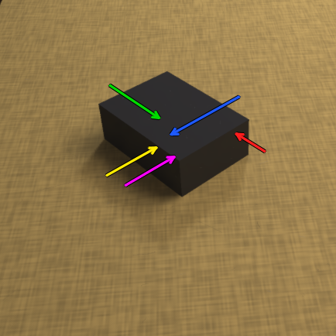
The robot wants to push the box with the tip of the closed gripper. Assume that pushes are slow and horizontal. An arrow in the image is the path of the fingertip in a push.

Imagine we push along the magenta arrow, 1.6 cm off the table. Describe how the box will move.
It slides, and turns counterclockwise by about 15° (seen from above).
